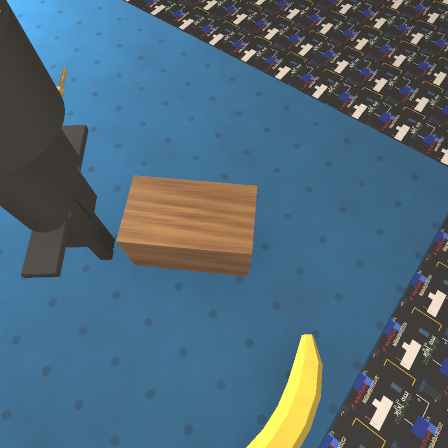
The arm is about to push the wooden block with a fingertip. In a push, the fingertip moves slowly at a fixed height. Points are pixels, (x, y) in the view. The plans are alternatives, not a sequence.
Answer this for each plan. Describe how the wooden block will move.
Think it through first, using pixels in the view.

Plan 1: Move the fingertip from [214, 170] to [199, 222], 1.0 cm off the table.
Center of mass: [192, 227]
Looking along the push, its line passes 0.1 cm left of the center of mass.
That leaves almost no lever to turn it.
Answer: It slides along with almost no turn.

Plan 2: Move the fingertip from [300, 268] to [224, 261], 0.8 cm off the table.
Center of mass: [192, 227]
Looking along the push, its line passes 2.0 cm left of the center of mass.
Pushing on the left turns it clockwise.
Answer: It slides, and turns clockwise by about 5° (seen from above).

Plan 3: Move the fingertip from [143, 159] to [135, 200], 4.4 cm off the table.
Center of mass: [192, 227]
Looking along the push, its line passes 4.8 cm right of the center of mass.
Pushing on the right turns it counterclockwise.
Answer: It slides, and turns counterclockwise by about 20° (seen from above).

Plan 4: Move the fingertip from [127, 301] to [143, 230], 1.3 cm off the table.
Center of mass: [192, 227]
Looking along the push, its line passes 4.7 cm left of the center of mass.
Pushing on the left turns it clockwise.
Answer: It slides, and turns clockwise by about 30° (seen from above).

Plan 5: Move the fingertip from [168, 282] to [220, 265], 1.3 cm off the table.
Center of mass: [192, 227]
Looking along the push, its line passes 3.5 cm right of the center of mass.
Pushing on the right turns it counterclockwise.
Answer: It slides, and turns counterclockwise by about 15° (seen from above).
